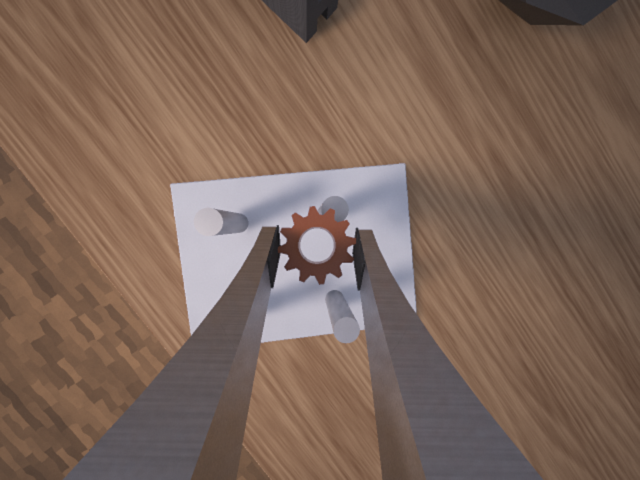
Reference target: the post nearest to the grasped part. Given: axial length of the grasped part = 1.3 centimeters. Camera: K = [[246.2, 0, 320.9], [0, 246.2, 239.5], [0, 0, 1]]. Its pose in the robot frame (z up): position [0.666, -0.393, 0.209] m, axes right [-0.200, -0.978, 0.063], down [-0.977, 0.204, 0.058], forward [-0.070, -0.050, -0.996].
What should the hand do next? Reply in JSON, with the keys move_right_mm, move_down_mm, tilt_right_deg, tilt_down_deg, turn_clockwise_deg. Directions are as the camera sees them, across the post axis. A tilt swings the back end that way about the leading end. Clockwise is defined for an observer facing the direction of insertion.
{"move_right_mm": 9.2, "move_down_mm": -17.5, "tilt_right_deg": 3, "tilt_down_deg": 4, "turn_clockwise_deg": 0}

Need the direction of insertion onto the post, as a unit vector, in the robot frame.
[0.00, 0.00, -1.00]

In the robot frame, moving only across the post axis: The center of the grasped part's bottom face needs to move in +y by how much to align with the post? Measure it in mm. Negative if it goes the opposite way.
-13

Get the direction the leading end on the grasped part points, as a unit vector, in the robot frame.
[-0.08, -0.03, -1.00]

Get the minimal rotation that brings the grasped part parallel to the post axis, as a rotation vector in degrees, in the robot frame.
[2, -4, 0]

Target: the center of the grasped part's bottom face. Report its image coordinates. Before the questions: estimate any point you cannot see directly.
x=317, y=245

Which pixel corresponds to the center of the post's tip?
x=335, y=209

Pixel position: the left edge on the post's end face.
x=321, y=209

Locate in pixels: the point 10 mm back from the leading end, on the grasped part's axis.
x=317, y=245

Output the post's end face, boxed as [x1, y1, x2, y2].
[321, 195, 348, 223]

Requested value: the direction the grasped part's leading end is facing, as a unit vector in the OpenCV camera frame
[-0.02, 0.01, 1.00]

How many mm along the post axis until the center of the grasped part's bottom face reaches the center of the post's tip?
Can't tell exactly from nearly end-on: probably 0 to 11 mm. A side view would settle it.

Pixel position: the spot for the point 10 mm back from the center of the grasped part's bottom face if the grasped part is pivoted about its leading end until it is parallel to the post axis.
x=318, y=246

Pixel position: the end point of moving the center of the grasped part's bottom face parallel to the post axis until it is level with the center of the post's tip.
x=316, y=244
